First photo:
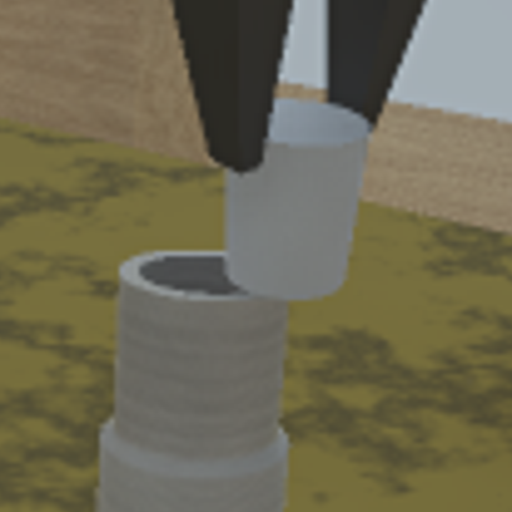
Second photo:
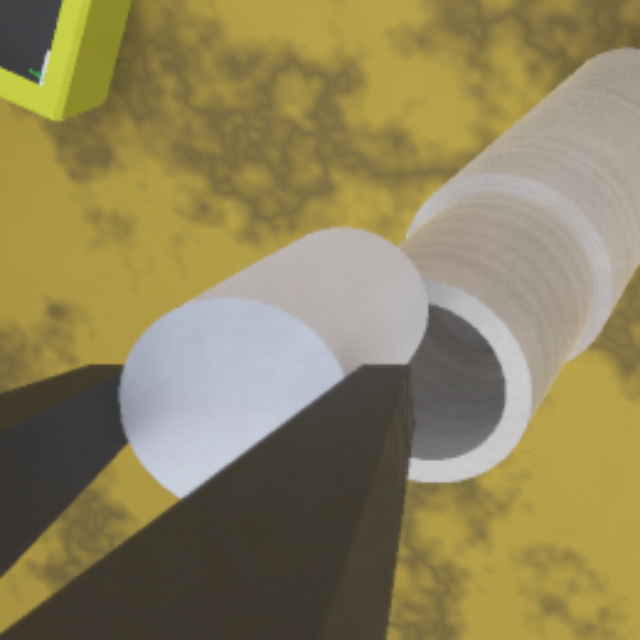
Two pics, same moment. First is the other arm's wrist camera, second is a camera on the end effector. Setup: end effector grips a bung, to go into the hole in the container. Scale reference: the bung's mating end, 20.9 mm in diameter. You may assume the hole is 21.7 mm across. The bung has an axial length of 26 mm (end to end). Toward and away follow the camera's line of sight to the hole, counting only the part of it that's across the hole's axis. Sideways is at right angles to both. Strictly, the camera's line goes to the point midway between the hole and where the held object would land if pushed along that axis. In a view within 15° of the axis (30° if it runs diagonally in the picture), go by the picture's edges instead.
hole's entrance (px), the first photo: [205, 273]
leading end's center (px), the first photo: [284, 273]
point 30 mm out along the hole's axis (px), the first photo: [216, 90]
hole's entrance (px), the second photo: [419, 382]
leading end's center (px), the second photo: [347, 305]
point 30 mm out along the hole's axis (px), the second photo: [282, 550]
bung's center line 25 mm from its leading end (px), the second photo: [240, 404]
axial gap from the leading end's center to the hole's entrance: 2 mm
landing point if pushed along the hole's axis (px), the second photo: [353, 299]
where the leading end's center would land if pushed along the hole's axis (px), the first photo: [284, 282]
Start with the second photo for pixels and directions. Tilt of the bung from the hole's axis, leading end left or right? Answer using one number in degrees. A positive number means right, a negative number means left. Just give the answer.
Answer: 0
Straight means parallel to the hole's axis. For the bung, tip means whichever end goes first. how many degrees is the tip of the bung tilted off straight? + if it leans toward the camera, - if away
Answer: -8°
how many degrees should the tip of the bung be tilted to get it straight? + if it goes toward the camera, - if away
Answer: +8°
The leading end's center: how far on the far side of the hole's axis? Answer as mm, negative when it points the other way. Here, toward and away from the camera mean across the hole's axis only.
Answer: -3
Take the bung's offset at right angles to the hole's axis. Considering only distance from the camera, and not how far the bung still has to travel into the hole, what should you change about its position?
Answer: Move it farther from the camera
